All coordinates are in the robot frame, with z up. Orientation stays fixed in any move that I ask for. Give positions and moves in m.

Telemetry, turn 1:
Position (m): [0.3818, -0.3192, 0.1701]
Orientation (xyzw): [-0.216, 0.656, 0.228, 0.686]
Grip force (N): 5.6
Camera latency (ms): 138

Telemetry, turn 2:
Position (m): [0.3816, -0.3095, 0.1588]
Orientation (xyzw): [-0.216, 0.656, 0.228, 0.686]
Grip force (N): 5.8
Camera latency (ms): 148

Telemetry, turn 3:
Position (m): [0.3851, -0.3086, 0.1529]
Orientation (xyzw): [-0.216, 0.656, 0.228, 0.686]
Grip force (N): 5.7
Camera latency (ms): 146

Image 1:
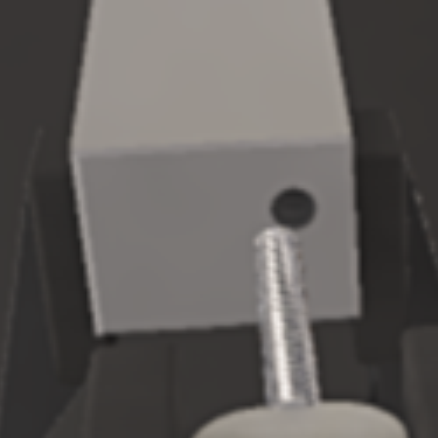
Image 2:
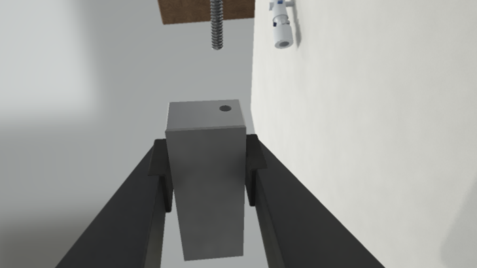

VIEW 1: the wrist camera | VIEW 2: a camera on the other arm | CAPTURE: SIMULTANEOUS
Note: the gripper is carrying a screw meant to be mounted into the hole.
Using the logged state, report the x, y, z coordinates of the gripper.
[0.3851, -0.3086, 0.1529]

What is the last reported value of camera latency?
146 ms
